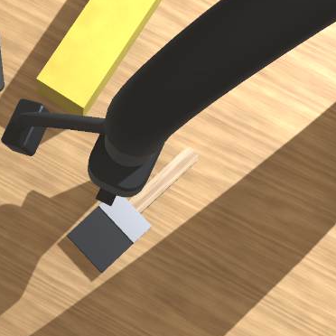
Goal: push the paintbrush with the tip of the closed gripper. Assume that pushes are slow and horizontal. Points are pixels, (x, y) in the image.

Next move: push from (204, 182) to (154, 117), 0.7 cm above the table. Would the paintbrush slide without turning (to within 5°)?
No
